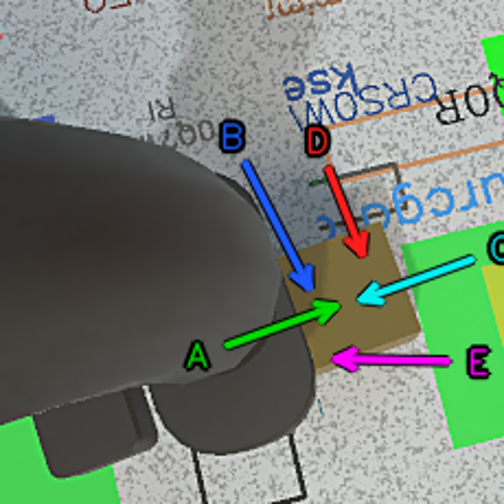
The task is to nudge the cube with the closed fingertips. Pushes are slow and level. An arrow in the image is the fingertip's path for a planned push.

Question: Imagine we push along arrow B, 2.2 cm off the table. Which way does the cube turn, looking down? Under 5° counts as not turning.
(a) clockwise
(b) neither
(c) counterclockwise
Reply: c
